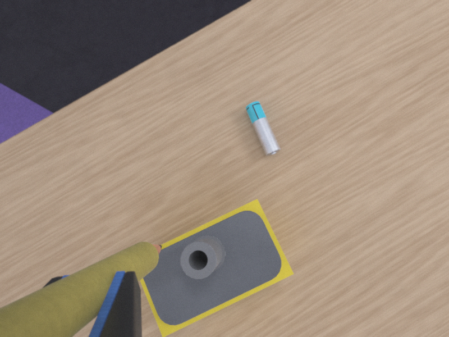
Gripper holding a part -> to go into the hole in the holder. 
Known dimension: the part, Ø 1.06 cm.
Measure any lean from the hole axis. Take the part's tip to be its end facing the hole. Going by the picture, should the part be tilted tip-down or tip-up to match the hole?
tip-down
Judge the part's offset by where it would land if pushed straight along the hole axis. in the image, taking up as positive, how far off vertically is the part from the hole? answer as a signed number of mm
+11.4 mm
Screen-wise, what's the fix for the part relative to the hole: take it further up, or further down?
Take it further down on the screen.
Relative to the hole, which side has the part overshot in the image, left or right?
Left
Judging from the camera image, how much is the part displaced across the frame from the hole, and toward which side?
6.8 mm toward the left
